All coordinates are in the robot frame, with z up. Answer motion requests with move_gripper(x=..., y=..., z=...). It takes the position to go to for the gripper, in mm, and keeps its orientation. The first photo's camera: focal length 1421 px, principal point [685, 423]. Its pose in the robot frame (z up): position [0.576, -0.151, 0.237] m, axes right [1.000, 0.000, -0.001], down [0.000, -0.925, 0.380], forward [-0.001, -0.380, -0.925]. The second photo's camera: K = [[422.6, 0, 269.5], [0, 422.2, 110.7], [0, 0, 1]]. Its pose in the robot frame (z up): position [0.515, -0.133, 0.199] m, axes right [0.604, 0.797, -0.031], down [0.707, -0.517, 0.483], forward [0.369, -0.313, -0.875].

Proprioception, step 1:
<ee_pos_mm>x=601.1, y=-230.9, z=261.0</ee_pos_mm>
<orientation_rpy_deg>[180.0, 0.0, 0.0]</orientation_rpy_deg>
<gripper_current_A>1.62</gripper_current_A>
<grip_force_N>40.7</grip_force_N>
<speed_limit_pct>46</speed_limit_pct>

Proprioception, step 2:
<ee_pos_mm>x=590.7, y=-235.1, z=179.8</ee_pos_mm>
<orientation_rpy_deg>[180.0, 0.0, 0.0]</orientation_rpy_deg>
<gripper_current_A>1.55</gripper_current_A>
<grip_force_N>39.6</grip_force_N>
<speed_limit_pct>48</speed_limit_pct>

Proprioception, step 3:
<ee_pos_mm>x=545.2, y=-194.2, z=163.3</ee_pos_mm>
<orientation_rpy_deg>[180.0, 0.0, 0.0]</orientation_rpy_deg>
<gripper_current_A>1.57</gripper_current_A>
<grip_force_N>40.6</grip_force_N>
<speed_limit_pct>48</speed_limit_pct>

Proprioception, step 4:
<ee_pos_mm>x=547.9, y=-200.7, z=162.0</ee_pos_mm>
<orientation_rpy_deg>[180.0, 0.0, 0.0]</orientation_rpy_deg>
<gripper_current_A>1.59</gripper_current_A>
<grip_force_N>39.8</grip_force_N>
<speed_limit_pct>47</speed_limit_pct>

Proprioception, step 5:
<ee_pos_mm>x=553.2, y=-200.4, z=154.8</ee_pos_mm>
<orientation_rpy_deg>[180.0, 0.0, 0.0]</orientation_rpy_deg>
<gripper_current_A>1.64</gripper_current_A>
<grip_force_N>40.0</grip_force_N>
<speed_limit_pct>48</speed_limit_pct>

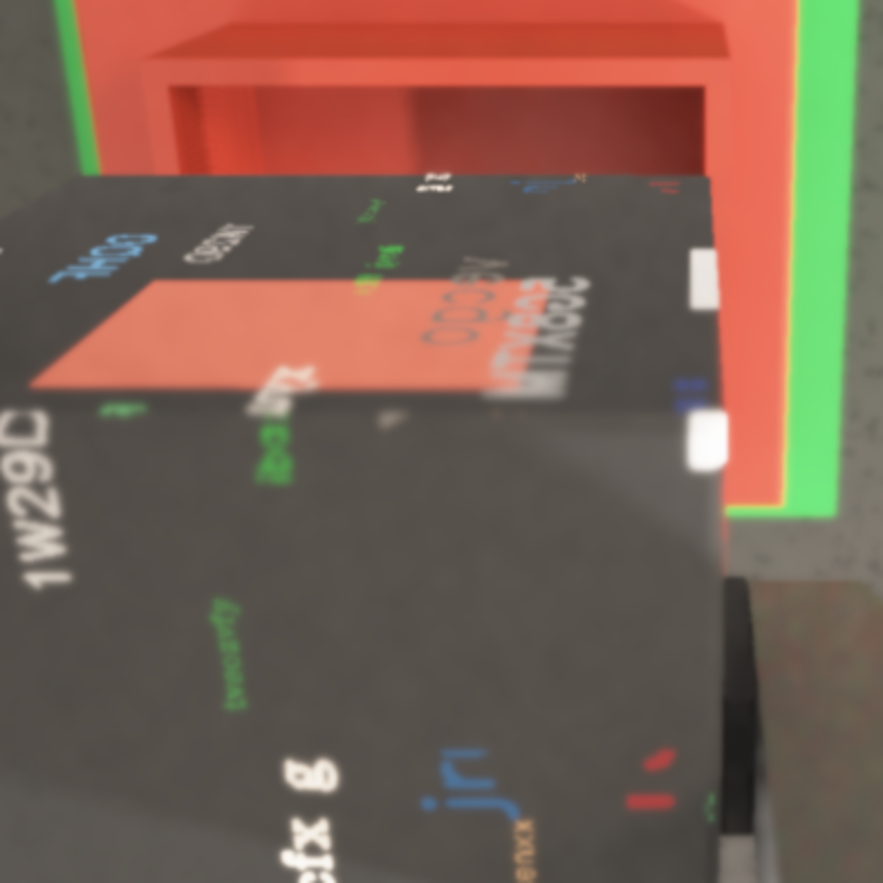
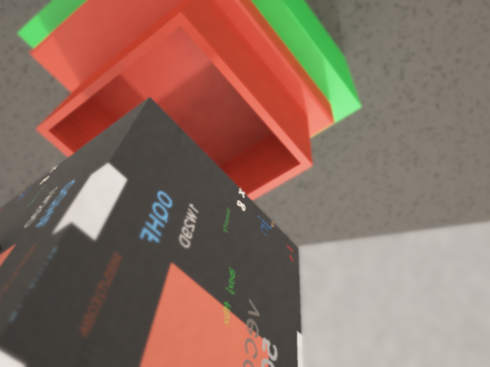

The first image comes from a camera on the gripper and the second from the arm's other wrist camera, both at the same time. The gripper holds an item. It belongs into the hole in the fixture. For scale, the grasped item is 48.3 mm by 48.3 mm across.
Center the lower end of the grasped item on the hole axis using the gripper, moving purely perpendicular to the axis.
move_gripper(x=551.5, y=-200.3, z=154.8)
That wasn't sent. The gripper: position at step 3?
x=545.2, y=-194.2, z=163.3
